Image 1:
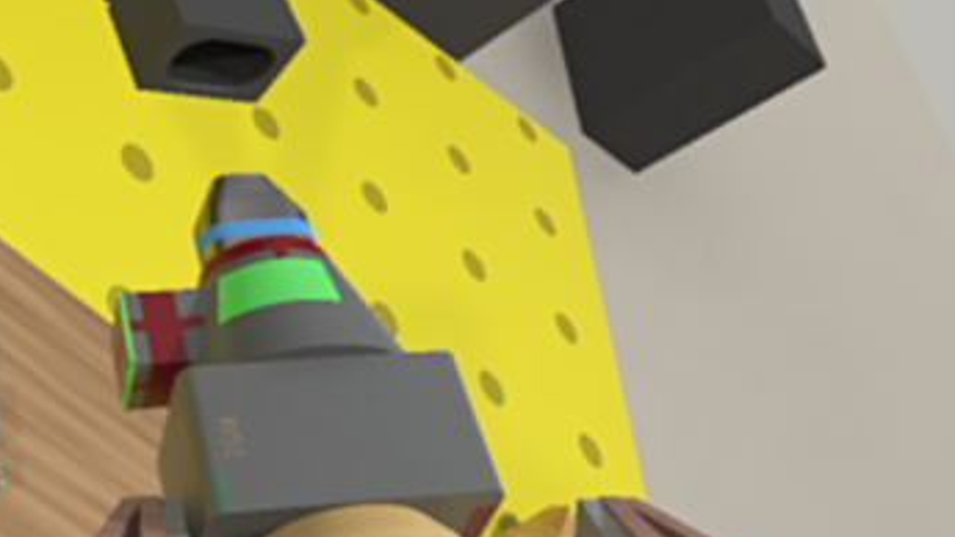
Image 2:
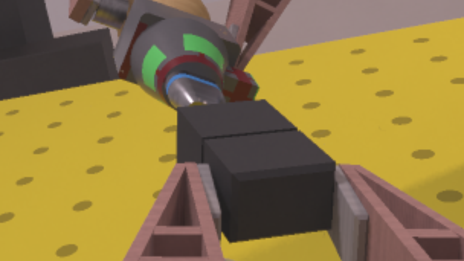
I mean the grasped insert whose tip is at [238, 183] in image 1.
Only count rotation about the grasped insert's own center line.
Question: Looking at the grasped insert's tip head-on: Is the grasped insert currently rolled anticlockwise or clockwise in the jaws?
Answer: Anticlockwise
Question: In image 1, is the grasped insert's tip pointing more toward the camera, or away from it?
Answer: Away
